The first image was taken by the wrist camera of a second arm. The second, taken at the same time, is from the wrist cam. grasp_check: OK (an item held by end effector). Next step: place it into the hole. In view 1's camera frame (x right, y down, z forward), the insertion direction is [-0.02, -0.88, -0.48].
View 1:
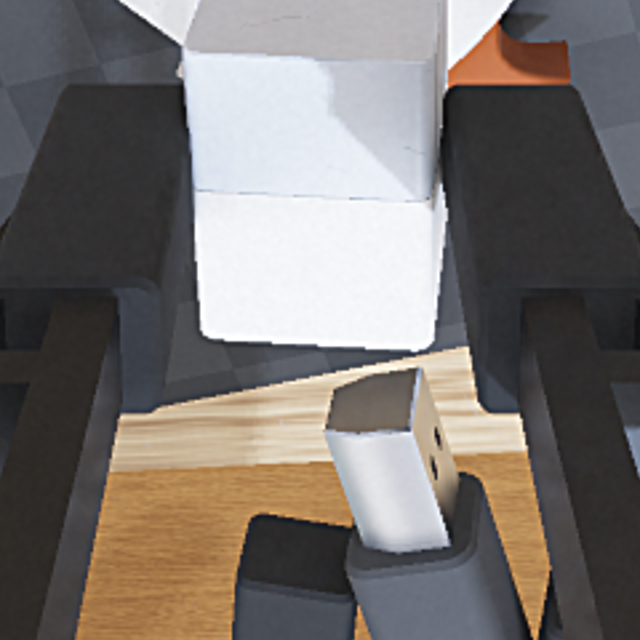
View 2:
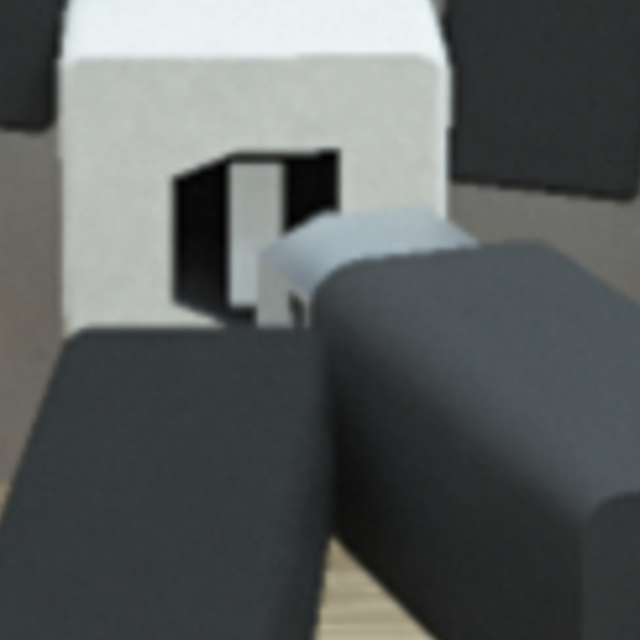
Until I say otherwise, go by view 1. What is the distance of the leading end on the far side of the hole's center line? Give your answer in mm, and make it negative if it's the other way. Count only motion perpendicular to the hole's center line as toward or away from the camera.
-1
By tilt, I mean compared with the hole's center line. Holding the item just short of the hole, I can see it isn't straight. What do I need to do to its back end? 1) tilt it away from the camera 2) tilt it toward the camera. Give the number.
1
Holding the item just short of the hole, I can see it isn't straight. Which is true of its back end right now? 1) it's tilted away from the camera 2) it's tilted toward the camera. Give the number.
2
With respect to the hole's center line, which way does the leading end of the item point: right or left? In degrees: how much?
left, 15°
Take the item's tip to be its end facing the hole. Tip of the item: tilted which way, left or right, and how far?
15° to the left
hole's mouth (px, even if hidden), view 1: (328, 274)
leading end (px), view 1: (371, 402)
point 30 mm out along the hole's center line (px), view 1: (336, 566)
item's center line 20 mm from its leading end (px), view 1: (438, 594)
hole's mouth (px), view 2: (255, 240)
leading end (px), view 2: (340, 306)
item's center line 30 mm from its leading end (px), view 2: (618, 538)
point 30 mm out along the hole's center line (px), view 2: (274, 484)
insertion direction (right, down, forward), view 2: [-0.09, -0.28, 0.95]
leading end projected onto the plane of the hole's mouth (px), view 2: (328, 224)
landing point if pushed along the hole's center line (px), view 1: (370, 282)
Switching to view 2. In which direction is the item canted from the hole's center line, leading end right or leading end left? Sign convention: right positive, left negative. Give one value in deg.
-16
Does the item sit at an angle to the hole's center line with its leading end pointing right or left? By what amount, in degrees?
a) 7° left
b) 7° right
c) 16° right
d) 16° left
d
